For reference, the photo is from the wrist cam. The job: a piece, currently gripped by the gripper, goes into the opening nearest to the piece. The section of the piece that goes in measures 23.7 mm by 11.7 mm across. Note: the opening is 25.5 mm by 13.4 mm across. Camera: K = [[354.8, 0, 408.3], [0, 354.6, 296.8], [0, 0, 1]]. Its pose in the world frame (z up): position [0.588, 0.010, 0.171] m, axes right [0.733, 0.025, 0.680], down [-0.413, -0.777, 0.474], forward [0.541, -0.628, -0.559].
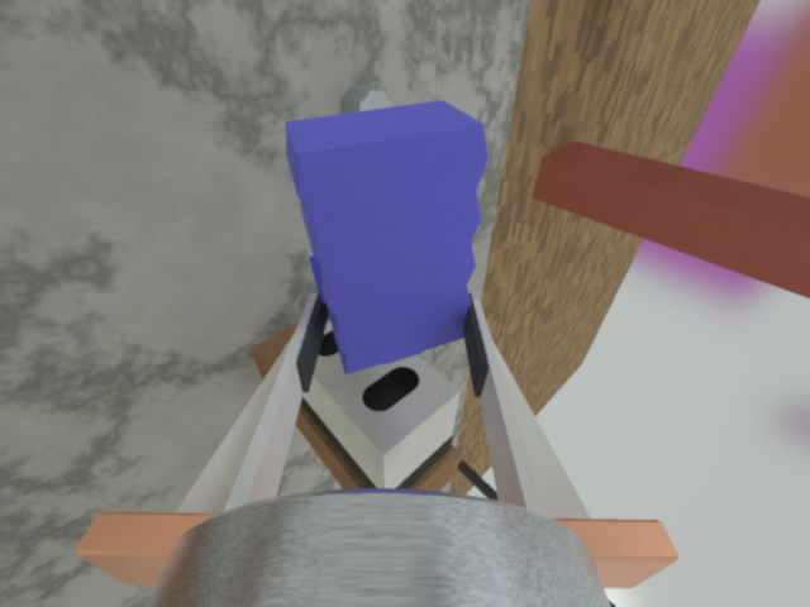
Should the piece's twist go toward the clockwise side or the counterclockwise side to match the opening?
counterclockwise
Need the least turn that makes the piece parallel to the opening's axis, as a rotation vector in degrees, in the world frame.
[0, 0, -5]
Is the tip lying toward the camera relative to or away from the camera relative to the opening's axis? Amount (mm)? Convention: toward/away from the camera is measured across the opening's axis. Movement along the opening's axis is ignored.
Away, 3 mm
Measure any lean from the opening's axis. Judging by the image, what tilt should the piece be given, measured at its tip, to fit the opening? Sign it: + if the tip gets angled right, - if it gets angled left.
-4°
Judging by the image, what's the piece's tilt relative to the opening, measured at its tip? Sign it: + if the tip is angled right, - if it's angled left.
4°
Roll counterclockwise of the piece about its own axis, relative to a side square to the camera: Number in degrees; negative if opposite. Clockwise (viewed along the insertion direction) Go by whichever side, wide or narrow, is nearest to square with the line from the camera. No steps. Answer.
15
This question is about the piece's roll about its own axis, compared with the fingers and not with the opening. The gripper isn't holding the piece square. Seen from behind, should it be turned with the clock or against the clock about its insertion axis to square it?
It should be turned with the clock.
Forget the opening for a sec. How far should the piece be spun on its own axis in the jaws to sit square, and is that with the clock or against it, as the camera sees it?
20 degrees with the clock
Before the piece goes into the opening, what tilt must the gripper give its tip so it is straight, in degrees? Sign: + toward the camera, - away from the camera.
+4°
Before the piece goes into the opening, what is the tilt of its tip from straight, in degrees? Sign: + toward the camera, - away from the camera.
-4°
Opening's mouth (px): [391, 387]
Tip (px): [399, 347]
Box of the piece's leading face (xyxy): [369, 331, 428, 364]
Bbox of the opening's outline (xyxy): [362, 366, 419, 411]
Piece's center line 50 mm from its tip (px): [389, 228]
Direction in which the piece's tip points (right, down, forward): [0.04, 0.74, 0.68]
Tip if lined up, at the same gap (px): [391, 352]
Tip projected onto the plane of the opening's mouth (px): [398, 382]
